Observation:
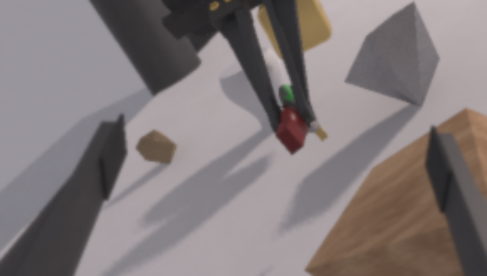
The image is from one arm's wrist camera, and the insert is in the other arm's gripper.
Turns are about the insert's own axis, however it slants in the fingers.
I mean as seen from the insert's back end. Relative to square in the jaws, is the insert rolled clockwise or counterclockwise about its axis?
Clockwise
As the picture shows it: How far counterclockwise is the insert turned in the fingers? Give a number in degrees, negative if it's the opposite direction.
11
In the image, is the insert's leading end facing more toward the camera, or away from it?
Toward
